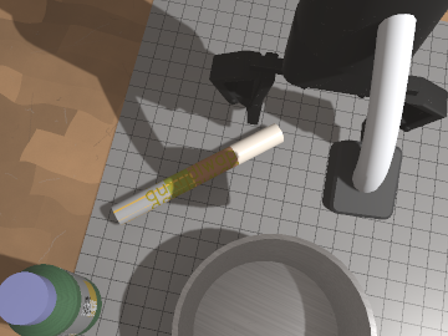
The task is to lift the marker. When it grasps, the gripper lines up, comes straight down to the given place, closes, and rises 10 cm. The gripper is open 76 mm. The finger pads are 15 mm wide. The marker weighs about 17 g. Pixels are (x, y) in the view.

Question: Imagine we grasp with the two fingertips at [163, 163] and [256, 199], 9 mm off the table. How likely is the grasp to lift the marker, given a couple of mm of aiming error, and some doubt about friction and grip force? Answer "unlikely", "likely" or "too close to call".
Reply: too close to call
